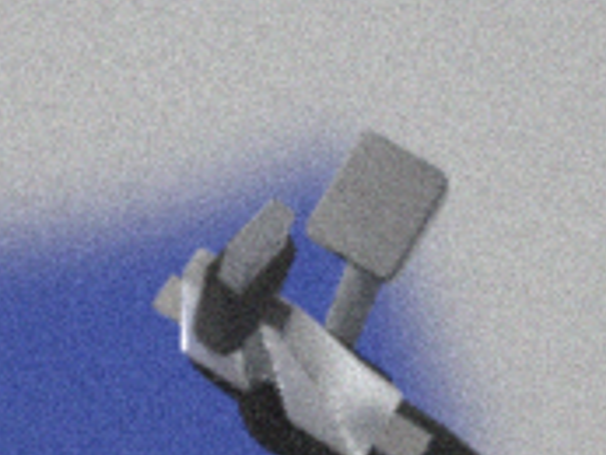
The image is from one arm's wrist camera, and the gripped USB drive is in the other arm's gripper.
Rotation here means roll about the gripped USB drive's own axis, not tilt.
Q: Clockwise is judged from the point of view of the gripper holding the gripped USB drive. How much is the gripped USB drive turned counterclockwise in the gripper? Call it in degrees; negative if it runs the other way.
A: +5

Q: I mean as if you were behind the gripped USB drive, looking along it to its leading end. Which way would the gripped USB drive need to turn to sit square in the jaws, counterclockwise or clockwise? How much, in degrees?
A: clockwise, 5 degrees
